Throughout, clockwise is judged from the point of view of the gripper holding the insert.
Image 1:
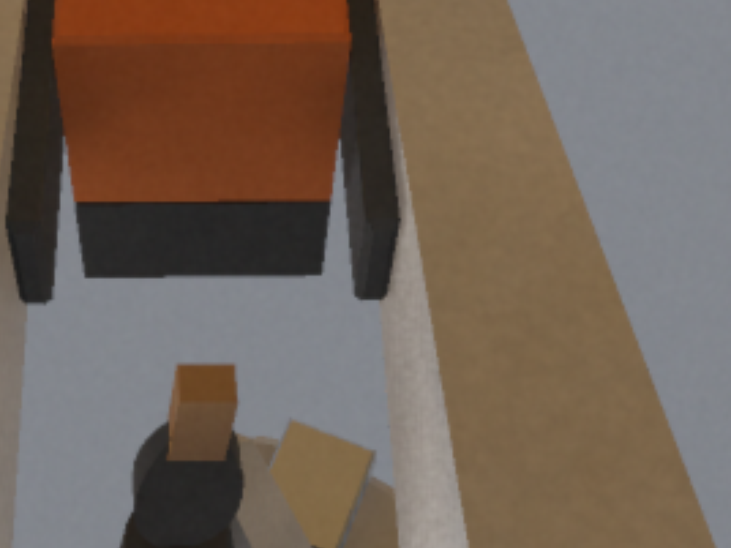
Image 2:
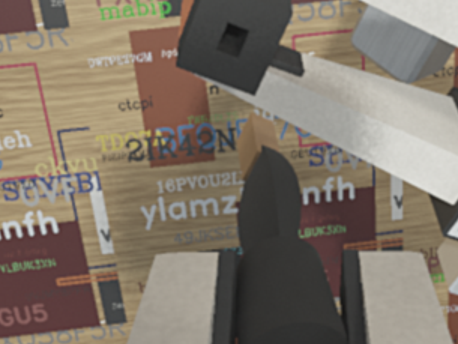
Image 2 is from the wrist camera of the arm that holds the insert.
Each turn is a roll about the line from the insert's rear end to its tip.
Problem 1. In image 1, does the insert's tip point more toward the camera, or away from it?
toward
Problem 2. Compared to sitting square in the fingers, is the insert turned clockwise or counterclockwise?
clockwise
